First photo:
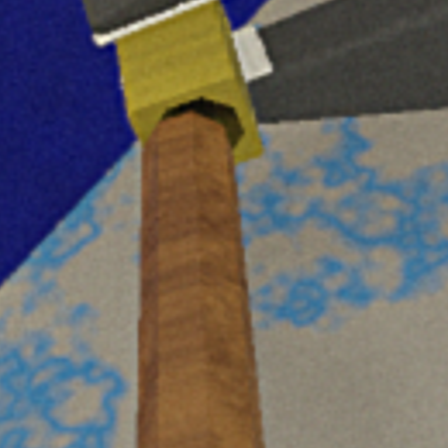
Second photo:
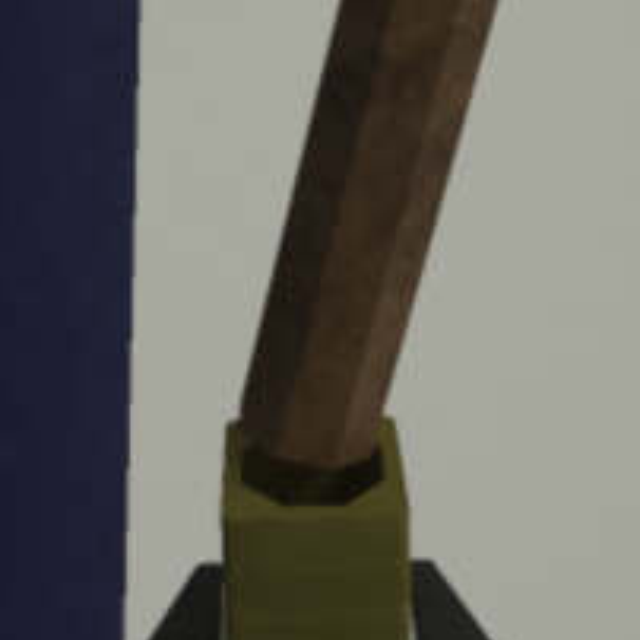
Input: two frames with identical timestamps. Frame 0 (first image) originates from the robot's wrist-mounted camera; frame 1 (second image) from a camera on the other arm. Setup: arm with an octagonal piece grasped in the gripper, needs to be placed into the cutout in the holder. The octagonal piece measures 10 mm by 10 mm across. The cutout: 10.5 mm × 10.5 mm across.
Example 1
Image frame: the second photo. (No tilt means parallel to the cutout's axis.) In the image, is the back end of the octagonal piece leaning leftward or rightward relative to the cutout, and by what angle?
Rightward, 15°
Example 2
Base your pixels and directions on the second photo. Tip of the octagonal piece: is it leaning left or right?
Left.
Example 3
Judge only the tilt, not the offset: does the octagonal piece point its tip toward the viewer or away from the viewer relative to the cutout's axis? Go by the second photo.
toward
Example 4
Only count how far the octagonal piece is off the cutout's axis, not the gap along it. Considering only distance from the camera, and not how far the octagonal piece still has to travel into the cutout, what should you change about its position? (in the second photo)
Move it closer to the camera
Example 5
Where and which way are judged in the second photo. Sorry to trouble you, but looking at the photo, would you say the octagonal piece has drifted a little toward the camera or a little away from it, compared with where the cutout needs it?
away
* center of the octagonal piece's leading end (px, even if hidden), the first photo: x=188, y=150
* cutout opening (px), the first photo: x=197, y=134
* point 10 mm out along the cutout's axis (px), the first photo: x=210, y=192
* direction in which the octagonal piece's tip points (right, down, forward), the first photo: [-0.01, -0.38, 0.93]
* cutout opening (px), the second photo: x=312, y=464
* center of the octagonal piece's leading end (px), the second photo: x=302, y=437
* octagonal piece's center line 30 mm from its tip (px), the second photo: x=402, y=55
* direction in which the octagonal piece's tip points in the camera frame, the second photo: [-0.22, 0.94, 0.26]
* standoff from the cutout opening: 1.3 mm
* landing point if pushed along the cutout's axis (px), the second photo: x=302, y=452
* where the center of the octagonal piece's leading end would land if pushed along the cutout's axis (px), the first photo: x=186, y=142
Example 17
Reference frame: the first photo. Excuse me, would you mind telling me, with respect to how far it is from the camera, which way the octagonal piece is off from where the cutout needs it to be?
Too far from the camera
